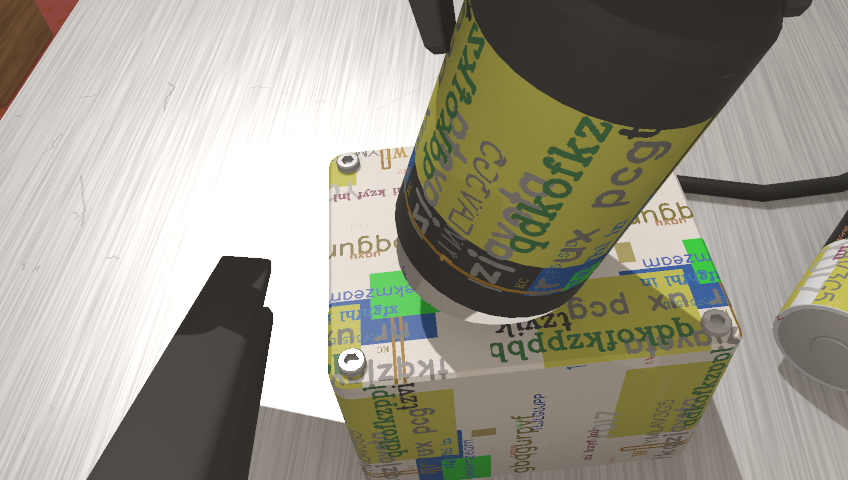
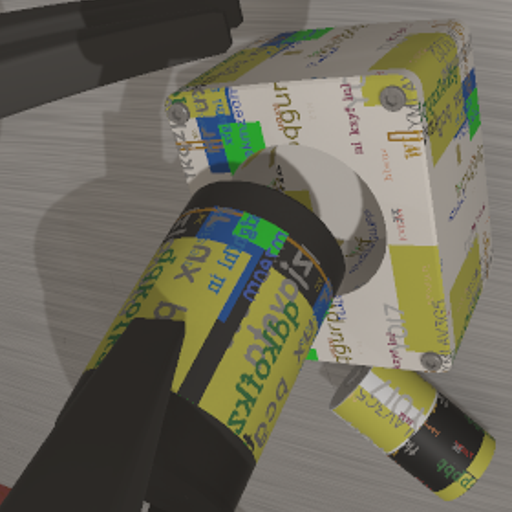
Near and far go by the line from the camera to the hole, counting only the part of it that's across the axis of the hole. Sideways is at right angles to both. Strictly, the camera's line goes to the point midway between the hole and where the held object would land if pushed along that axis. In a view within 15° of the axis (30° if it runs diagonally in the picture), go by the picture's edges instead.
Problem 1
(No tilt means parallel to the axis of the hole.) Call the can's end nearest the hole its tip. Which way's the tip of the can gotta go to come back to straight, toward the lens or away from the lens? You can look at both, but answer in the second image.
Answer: Away

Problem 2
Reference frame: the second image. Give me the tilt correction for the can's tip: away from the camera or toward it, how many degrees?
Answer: Away from the camera, 16°

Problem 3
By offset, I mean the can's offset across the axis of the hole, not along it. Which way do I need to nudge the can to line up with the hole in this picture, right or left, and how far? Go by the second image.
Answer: Right, 5.1 mm
